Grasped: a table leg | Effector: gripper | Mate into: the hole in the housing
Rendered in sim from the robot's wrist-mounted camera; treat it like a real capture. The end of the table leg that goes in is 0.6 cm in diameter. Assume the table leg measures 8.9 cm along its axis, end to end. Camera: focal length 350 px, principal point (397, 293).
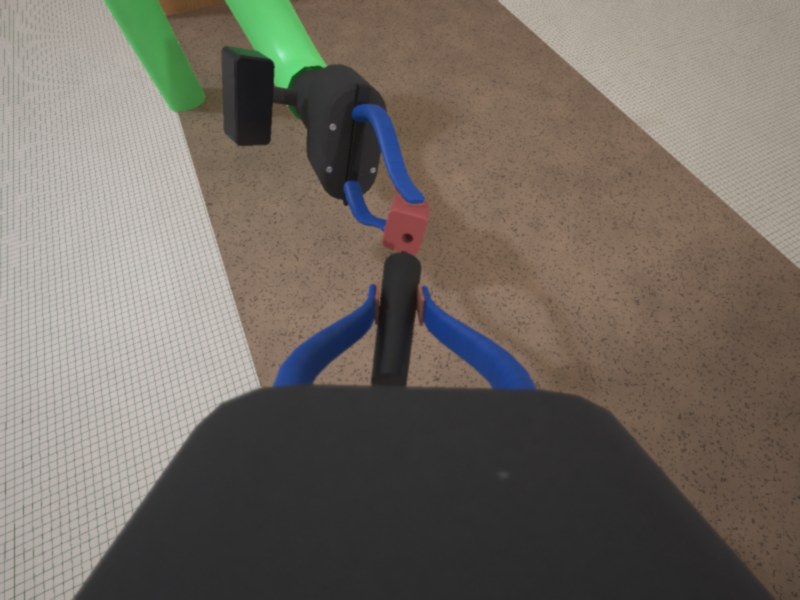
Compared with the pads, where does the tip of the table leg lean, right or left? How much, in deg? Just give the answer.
5 deg right
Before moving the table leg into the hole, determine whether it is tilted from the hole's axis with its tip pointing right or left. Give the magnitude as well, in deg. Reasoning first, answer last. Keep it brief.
Tip at (404, 254)
50 mm back along its center line: (396, 314)
If it were straight, that would be at (391, 314)
The difference has a component of 5.5 px right
At about 2.07 px/mm, that's 5.5 / 2.07 = 2.7 mm
Its rear end leans asin(2.7 / 50) = 3° that way, so its tip points left
Final answer: 3 deg left
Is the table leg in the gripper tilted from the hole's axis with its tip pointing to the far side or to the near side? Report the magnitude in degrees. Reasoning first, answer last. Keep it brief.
Tip at (404, 254)
50 mm back along its center line: (396, 314)
If it were straight, that would be at (391, 314)
The difference has a component of 0.6 px to the near side
At about 1.46 px/mm, that's 0.6 / 1.46 = 0.4 mm
Its rear end leans asin(0.4 / 50) = 0° that way
Final answer: 0 deg
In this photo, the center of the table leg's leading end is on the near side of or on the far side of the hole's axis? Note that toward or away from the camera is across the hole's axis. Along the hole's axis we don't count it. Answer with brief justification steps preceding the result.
Tip at (404, 254), hole at (407, 238)
Gap along the axis ≈ 11.7 mm
Pushed straight in, it lands at (406, 244)
Its miss has a component of 5.7 px to the far side
Scale that way ≈ 1.38 px/mm
Offset = 5.7 / 1.38 = 4.1 mm
Final answer: Far side
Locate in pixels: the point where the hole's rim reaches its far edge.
(406, 243)
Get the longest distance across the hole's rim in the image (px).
12
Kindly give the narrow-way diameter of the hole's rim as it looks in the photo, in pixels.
10
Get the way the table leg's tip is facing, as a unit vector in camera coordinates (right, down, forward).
[0.08, -0.66, 0.75]
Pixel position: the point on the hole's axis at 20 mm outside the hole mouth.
(403, 257)
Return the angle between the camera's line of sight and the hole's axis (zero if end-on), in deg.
33
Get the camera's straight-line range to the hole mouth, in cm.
21.5 cm
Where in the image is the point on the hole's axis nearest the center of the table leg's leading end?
(405, 249)
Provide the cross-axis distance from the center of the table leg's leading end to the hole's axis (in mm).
4.1
